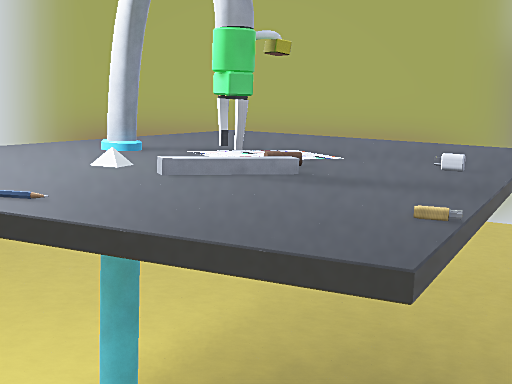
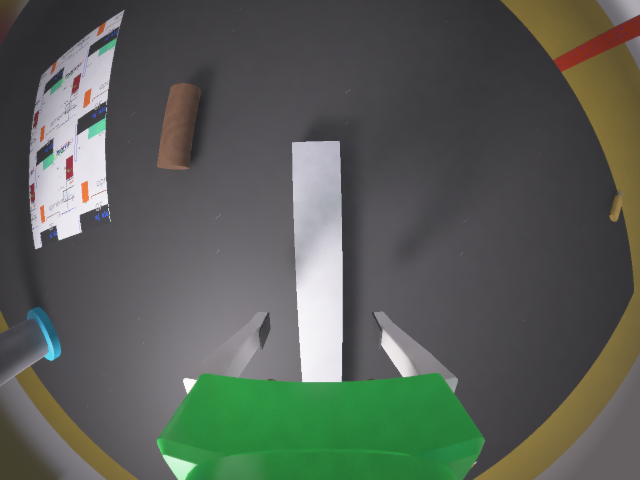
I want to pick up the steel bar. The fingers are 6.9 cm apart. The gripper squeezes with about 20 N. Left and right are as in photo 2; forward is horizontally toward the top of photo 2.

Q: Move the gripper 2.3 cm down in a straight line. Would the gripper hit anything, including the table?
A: No
